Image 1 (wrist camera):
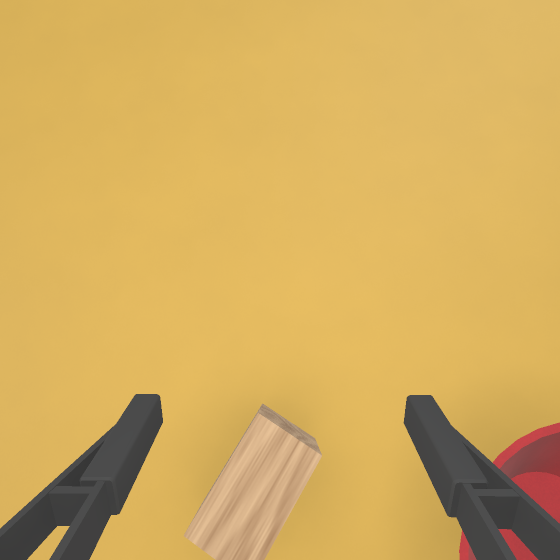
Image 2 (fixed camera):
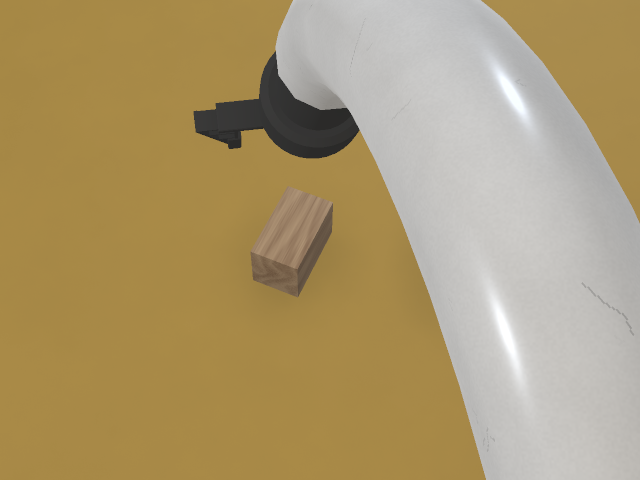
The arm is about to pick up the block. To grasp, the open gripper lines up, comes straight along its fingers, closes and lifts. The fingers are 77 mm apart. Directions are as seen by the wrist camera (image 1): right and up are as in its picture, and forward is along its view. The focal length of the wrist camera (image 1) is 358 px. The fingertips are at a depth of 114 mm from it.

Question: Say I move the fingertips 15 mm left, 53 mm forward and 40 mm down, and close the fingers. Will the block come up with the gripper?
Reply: Yes.
